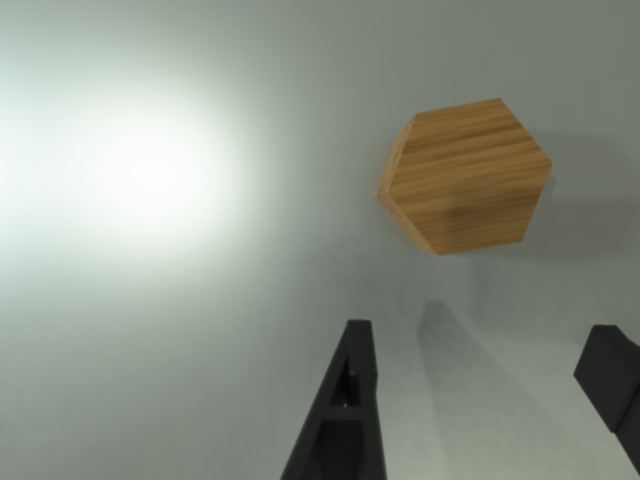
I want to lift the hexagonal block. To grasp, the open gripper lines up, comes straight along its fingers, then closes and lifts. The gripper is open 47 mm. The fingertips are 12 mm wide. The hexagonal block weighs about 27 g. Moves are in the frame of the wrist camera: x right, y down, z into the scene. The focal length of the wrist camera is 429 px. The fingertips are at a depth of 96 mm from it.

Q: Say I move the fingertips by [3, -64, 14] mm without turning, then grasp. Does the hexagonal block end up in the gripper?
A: No

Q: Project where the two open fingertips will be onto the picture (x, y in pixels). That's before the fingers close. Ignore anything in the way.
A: [373, 82] and [557, 84]

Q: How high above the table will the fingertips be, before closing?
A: 40 mm
